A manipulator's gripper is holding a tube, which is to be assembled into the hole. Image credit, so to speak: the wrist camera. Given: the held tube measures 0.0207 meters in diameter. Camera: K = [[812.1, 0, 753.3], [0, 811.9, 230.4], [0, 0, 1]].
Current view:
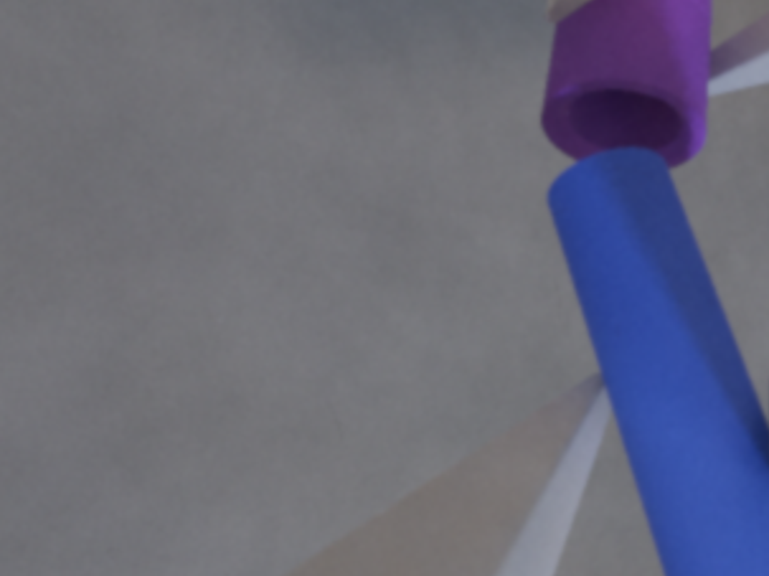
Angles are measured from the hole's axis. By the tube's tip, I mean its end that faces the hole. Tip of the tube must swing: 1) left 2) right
2
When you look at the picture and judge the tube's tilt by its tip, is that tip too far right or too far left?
The tip is too far left.
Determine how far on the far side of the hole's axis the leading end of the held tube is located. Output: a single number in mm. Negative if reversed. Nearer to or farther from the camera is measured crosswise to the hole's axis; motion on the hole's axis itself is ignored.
-7
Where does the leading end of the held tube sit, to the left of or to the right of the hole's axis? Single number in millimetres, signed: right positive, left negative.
-2
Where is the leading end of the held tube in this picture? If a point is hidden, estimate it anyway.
[608, 185]
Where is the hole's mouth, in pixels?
[624, 130]
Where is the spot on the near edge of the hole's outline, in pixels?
[628, 97]
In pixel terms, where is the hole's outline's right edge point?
[680, 137]
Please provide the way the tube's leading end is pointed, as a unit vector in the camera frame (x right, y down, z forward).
[-0.36, -0.84, 0.40]
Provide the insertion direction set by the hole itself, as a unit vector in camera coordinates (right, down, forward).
[0.01, -0.89, 0.46]
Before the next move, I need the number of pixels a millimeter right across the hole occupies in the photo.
5.5
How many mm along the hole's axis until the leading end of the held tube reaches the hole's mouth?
16 mm
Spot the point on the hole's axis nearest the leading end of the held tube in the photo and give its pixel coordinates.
[616, 205]
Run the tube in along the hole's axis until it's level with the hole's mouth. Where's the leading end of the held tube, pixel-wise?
[616, 108]
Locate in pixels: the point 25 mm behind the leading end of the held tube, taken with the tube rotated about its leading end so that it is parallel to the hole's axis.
[592, 325]
